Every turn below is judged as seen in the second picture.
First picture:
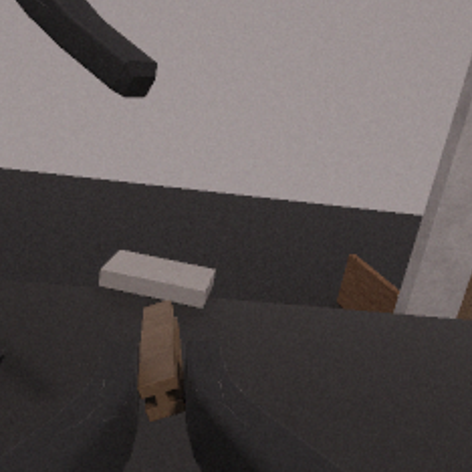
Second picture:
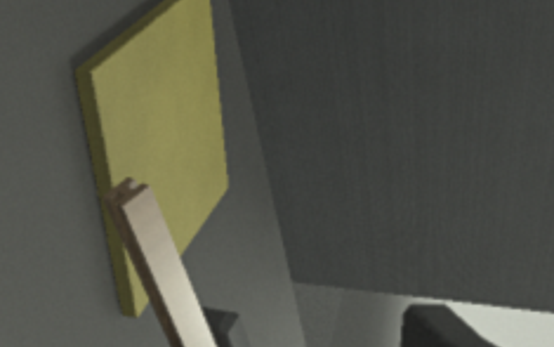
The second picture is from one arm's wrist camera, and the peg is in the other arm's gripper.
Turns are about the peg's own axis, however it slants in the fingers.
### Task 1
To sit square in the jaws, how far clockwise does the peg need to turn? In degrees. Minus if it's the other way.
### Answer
-18.1

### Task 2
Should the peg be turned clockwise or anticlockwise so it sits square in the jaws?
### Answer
Anticlockwise

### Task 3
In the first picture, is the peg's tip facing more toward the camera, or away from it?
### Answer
Away
